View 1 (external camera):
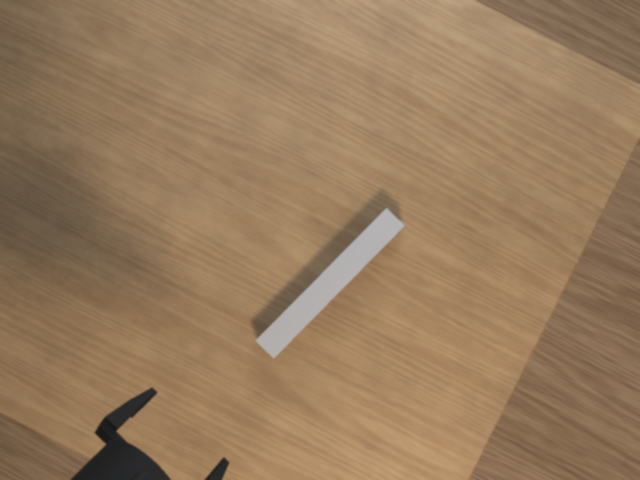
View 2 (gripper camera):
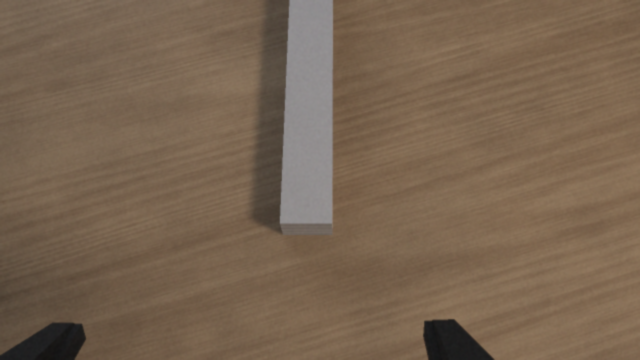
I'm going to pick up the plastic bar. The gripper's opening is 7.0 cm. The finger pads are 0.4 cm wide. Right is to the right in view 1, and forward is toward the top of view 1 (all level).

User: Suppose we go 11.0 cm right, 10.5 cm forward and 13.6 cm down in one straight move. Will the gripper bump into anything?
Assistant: Yes.
